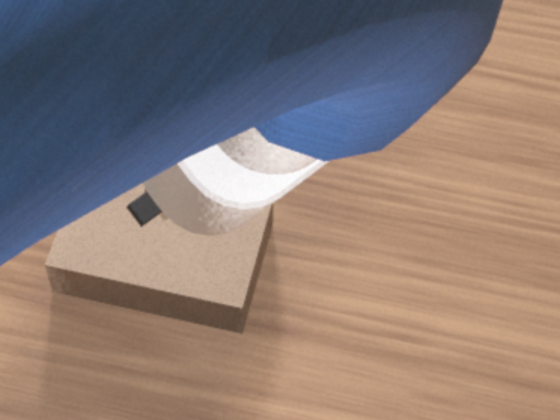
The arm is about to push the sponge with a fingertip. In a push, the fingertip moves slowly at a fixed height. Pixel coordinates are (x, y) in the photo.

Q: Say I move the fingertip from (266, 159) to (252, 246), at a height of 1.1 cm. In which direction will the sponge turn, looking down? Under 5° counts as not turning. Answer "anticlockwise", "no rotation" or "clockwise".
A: clockwise
